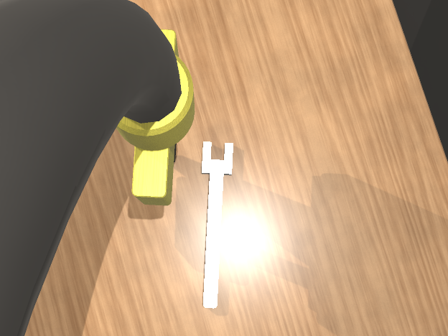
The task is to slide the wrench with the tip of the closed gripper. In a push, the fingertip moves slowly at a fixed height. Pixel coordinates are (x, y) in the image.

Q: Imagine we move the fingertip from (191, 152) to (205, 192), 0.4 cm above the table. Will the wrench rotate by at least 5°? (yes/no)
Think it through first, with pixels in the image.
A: In the image, it goes mostly down.
The center of mass is at (214, 216).
The push's line passes through the center of mass.
Pushing down, through the center of mass, slides it with almost no turn.
Answer: no
